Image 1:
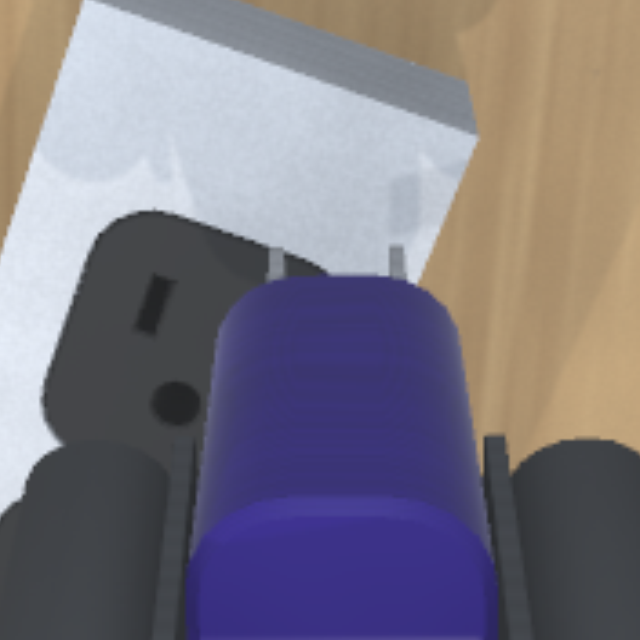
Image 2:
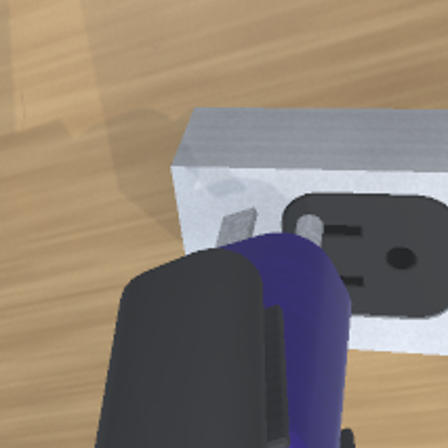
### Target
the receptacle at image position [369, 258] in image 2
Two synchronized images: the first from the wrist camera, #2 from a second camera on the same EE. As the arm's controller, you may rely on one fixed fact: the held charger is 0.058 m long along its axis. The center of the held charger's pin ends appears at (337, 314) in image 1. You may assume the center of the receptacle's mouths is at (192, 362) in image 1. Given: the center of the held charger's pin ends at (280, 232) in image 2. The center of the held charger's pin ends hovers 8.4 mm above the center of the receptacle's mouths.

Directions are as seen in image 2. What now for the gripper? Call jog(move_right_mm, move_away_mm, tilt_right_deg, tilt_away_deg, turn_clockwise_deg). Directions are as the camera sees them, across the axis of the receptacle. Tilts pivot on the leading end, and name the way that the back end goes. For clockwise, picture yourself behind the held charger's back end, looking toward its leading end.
jog(17.1, 9.4, -2, 2, 21)
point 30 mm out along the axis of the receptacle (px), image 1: (165, 492)
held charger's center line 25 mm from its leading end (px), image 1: (338, 430)
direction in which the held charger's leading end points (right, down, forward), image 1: [0.05, -0.37, 0.93]
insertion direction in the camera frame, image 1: [0.06, -0.33, 0.94]
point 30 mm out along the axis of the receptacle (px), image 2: (356, 371)
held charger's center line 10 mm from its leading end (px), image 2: (274, 266)
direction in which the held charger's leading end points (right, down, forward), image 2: [0.18, -0.56, 0.81]
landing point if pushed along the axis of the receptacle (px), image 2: (287, 204)
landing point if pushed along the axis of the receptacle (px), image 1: (338, 284)
